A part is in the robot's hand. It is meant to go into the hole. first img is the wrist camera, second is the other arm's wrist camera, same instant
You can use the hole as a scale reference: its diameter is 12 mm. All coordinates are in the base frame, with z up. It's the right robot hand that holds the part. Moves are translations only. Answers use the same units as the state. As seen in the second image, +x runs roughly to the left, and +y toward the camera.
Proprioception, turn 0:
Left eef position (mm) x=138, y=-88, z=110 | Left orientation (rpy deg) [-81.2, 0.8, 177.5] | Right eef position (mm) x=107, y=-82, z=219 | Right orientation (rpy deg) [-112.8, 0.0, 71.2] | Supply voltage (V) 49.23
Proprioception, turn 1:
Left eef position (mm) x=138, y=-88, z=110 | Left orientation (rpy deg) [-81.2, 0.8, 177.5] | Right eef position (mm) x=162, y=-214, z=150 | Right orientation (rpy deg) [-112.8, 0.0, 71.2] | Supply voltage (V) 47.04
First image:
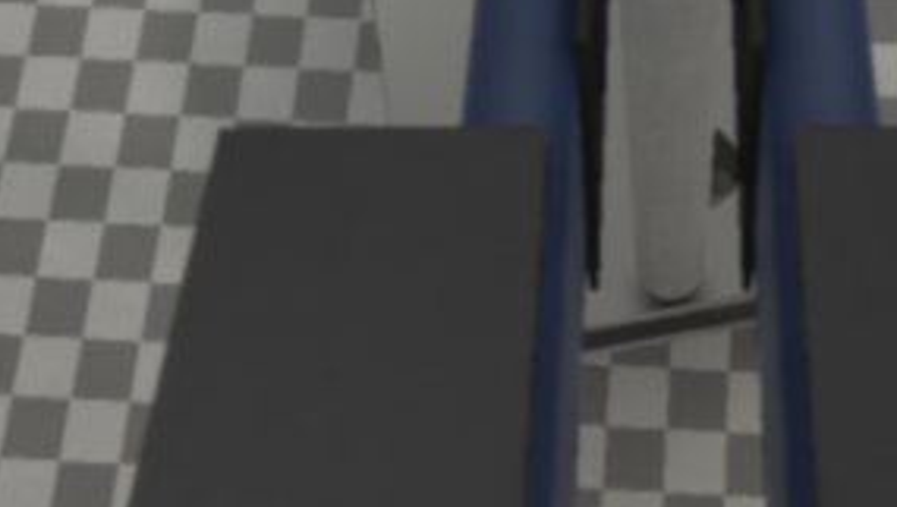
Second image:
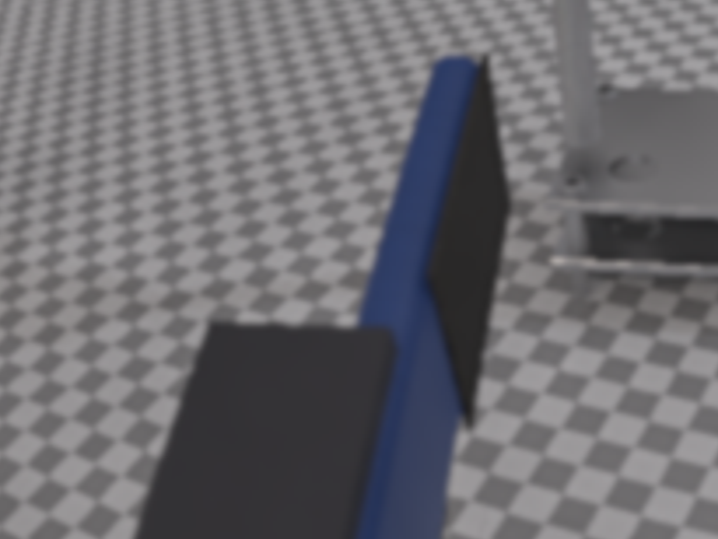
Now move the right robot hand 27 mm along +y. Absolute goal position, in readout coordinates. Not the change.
x=162, y=-187, z=150
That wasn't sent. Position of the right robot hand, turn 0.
x=107, y=-82, z=219
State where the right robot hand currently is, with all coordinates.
x=162, y=-214, z=150
